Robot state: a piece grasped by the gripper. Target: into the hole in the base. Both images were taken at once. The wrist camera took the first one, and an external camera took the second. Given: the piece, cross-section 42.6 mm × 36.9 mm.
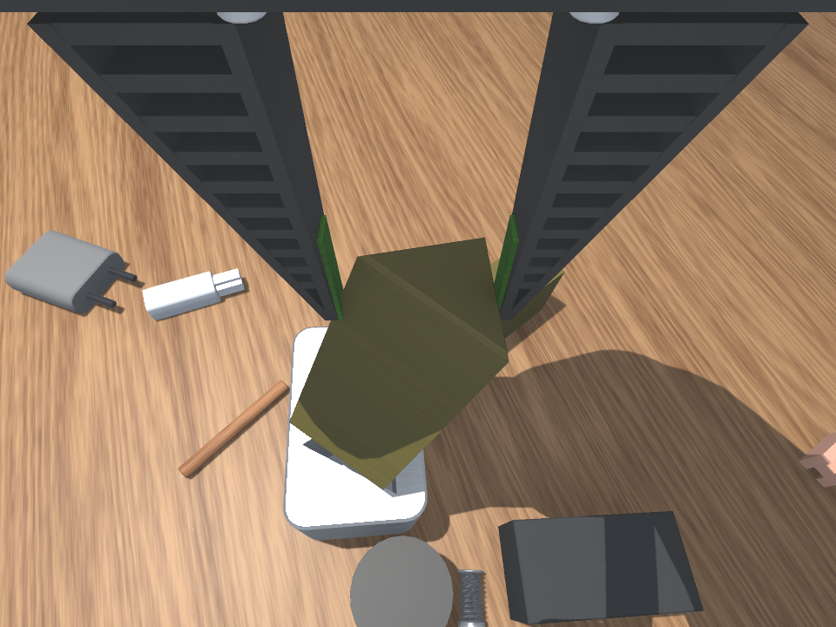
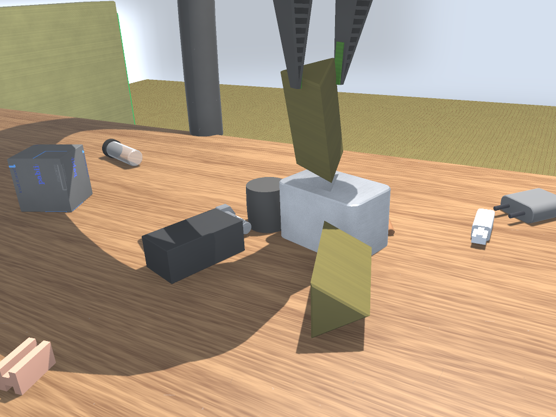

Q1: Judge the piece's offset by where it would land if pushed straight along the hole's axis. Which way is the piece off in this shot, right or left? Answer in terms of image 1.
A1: It's off to the left.

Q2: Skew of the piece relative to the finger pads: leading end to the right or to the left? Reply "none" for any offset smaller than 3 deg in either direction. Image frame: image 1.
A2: left

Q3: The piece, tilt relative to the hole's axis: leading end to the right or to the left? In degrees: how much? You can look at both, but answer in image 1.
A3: left, 18 deg

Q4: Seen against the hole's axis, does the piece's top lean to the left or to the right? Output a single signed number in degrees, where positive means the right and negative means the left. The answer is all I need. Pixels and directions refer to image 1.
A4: 18

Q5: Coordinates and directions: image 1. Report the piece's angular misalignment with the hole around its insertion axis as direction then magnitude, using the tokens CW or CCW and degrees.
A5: CW 5

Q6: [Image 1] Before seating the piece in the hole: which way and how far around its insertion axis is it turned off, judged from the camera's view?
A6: clockwise 5°

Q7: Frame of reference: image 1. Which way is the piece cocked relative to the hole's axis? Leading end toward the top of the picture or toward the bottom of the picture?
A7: down

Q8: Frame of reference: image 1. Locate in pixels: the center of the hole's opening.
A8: (363, 440)

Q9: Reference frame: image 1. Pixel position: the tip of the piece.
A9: (352, 432)

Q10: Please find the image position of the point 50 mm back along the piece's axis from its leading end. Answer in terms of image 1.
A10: (396, 365)

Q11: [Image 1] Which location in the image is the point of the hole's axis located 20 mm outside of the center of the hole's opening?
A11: (362, 427)

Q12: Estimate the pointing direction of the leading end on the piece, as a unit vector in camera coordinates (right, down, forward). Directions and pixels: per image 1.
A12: [-0.38, 0.60, 0.71]

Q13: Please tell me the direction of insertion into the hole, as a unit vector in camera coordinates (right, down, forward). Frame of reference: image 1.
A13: [-0.08, 0.50, 0.86]

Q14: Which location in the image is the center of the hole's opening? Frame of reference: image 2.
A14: (320, 181)

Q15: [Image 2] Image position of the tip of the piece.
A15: (323, 166)

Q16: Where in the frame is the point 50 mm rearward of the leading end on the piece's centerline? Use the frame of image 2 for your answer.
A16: (317, 117)

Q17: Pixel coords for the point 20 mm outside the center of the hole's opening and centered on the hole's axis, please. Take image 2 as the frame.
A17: (320, 159)

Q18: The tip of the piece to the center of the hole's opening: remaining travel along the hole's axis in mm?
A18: 12.6 mm

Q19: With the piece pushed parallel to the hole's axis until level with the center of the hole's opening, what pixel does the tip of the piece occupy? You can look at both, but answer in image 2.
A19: (323, 180)

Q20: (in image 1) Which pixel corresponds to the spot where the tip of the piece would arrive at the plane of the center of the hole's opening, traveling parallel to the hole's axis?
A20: (353, 440)
